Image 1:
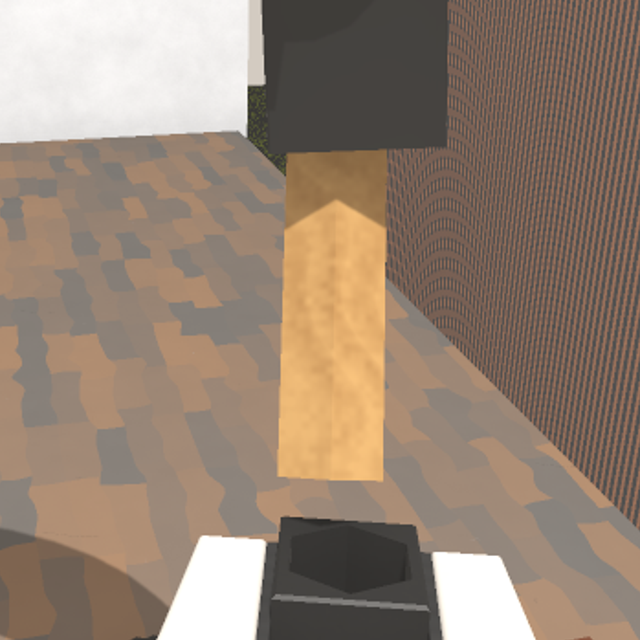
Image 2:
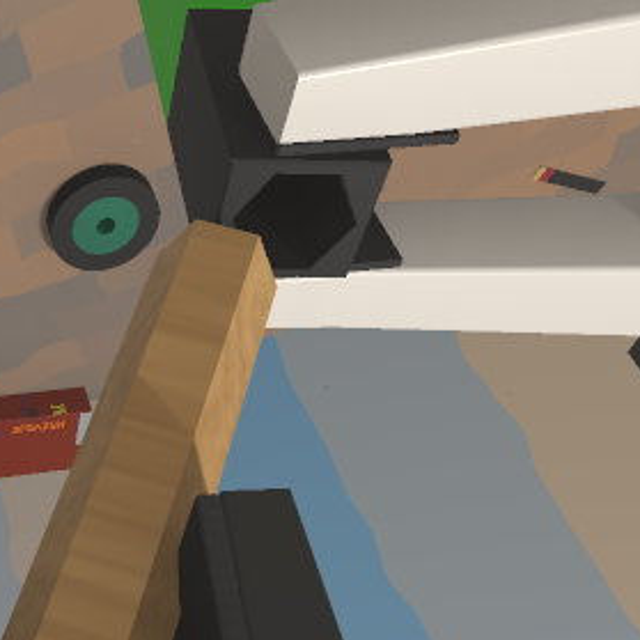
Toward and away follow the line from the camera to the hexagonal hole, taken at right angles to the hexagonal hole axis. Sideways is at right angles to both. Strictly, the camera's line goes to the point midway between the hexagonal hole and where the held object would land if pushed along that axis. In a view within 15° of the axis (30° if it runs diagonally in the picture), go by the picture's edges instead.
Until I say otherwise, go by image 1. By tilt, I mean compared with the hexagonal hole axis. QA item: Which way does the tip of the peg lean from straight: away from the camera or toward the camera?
The tip leans 22° toward the camera.

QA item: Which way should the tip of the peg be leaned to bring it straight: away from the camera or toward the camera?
The tip should be leaned 22° away from the camera.

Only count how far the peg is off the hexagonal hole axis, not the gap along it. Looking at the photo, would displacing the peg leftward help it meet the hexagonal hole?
No

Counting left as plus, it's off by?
3 mm

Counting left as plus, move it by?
-3 mm

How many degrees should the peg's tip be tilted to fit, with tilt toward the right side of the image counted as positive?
-2°

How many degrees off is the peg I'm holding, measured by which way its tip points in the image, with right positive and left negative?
2°

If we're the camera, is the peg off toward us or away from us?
away from us
